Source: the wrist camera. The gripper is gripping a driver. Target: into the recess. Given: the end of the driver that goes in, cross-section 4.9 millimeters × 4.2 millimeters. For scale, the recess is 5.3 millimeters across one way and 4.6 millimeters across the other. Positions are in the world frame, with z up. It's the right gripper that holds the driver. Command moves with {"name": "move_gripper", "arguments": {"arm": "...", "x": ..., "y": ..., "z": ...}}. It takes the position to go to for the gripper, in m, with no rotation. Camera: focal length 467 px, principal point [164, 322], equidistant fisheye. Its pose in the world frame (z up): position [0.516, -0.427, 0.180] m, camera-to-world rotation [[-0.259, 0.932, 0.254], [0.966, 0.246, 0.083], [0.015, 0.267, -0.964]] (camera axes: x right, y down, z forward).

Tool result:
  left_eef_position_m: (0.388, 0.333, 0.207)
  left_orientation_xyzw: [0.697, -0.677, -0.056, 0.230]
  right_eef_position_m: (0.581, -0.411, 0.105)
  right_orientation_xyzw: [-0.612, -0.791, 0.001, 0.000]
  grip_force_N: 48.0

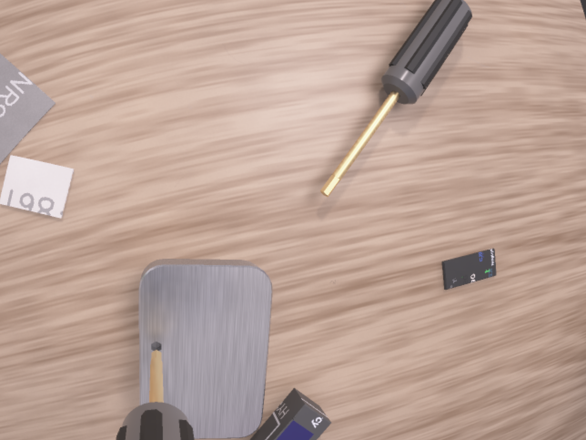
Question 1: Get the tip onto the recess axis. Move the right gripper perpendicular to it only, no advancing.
{"name": "move_gripper", "arguments": {"arm": "right", "x": 0.581, "y": -0.411, "z": 0.105}}
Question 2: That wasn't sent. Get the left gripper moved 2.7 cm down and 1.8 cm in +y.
{"name": "move_gripper", "arguments": {"arm": "left", "x": 0.388, "y": 0.351, "z": 0.180}}
